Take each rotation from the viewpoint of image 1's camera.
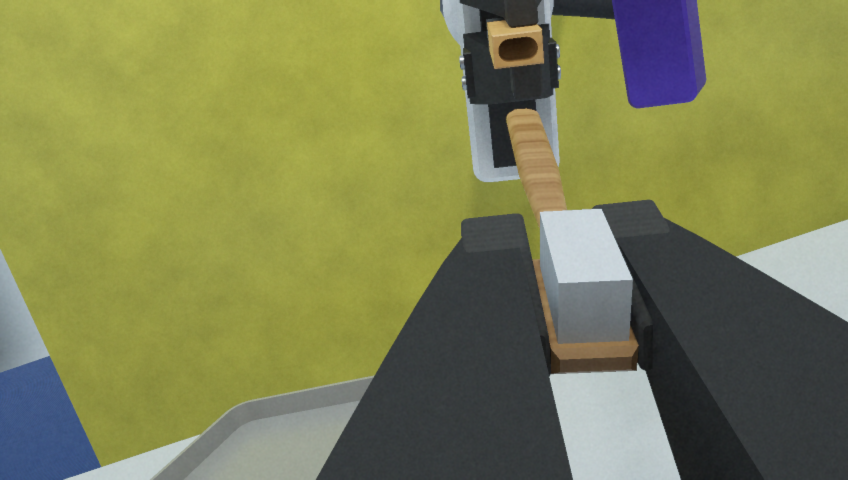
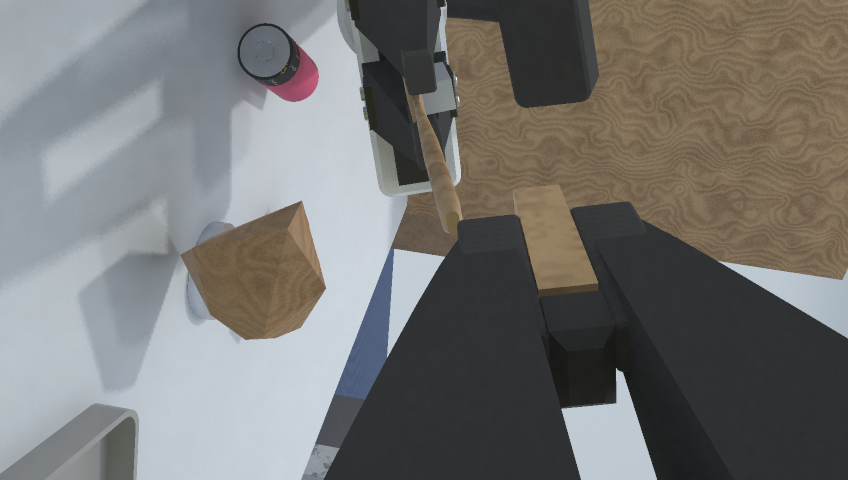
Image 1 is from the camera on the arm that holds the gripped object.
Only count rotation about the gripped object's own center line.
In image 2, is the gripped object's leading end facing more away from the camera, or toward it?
Toward

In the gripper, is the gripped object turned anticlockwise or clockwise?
Clockwise
